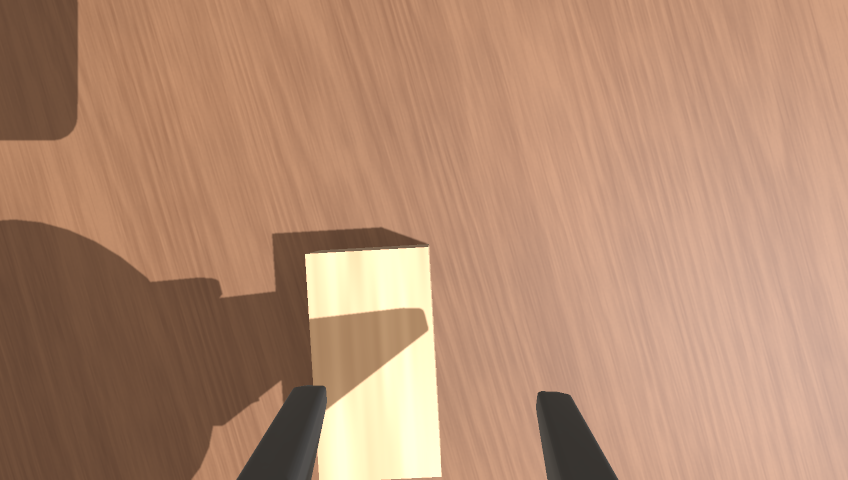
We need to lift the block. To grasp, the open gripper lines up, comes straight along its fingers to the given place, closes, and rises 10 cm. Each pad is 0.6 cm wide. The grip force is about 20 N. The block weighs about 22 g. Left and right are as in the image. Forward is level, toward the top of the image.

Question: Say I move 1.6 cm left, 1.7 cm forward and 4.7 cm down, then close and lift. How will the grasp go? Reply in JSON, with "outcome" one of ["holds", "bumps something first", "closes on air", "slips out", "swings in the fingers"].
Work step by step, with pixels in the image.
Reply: Open fingertips: [297, 278] and [444, 281]
Their height above the table: 1.2 cm
Way in: clear.
The fingers overlap it by 1.0 cm from their tips.
Width at the pads: 3.1 cm
Once gripped, the pads press on it about 5° from head-on.
Weight: about 22 g
Center of mass: [377, 356]
The pads can hold that.
Answer: {"outcome": "holds"}

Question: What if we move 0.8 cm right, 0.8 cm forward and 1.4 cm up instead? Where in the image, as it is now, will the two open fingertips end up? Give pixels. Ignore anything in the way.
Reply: [358, 371] and [598, 377]

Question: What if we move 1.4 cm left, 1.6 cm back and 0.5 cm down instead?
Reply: [262, 468] and [462, 474]
